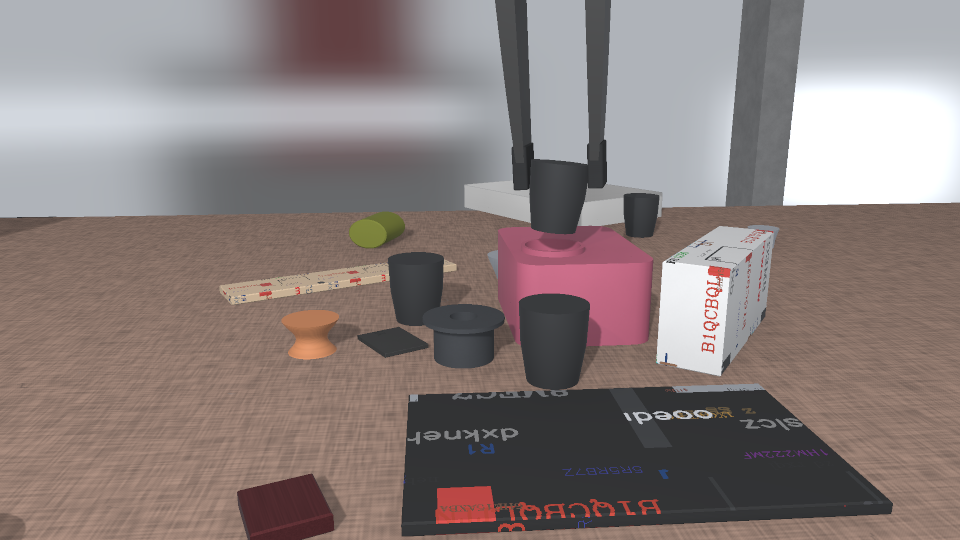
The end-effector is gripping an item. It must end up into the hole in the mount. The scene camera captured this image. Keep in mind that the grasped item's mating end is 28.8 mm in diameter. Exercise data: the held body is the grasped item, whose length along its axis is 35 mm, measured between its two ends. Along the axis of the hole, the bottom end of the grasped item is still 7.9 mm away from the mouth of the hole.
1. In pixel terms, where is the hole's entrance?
[552, 244]
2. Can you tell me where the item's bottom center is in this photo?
[553, 229]
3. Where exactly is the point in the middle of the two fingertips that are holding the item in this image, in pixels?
[560, 186]
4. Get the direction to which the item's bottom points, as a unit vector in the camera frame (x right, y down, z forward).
[-0.09, 0.97, 0.22]
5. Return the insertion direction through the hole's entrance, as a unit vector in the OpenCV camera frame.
[0.00, 0.97, 0.25]
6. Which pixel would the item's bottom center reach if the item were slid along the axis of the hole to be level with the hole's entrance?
[552, 244]
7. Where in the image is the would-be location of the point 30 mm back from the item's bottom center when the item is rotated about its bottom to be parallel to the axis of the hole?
[554, 172]
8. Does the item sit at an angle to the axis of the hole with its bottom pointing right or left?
left
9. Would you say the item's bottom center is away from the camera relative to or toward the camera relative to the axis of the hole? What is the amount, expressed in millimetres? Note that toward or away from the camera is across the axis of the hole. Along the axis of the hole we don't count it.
Hard to tell from this view: somewhere between 2.0 mm toward and 9.0 mm away. A closer look or another angle would help.
